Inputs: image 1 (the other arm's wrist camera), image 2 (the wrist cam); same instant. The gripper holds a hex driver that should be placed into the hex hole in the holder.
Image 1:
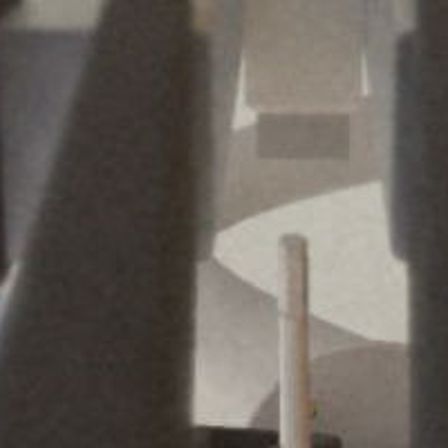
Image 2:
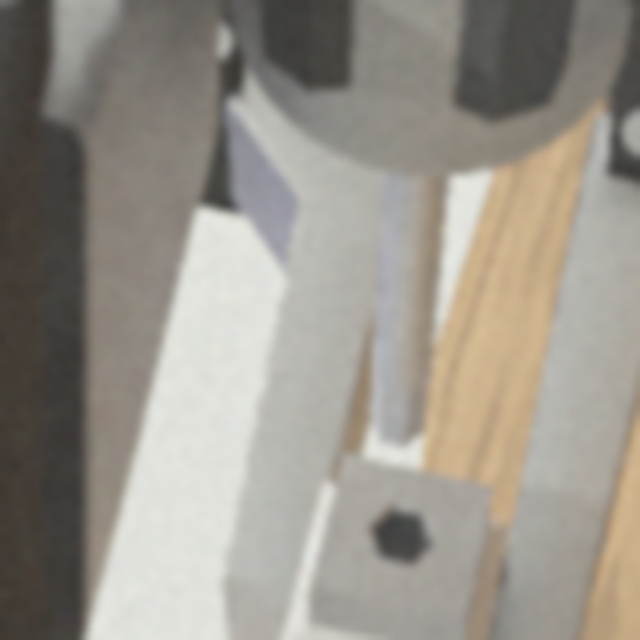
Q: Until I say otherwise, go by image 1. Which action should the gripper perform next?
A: Tilt the hex driver's back end 8 degrees toward the camera, pivoting on its tip. Twist it 5 degrees counterclockwise, as seen from its back end. Move the hex driver 1.2 mm right and 1.6 mm away from the camera. Then guide it straight in.
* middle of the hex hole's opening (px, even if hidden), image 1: x=303, y=143
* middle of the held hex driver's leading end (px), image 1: x=292, y=239
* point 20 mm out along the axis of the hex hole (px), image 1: x=302, y=295
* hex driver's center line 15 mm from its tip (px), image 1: x=294, y=343
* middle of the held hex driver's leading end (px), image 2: x=398, y=423
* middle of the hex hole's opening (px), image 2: x=402, y=534
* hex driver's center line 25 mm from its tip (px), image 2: x=411, y=258
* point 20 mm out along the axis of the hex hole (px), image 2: x=416, y=383
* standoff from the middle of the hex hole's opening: 11.9 mm
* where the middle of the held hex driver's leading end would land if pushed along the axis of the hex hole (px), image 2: x=390, y=511
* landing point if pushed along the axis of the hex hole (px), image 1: x=293, y=147
